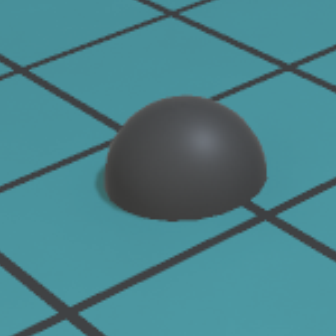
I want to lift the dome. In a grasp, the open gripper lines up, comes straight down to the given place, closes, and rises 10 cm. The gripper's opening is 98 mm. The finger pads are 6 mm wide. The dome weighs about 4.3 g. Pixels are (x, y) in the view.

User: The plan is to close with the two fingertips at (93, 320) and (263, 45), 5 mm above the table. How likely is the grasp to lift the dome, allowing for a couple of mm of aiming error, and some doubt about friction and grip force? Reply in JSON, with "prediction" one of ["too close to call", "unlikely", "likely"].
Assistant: {"prediction": "too close to call"}
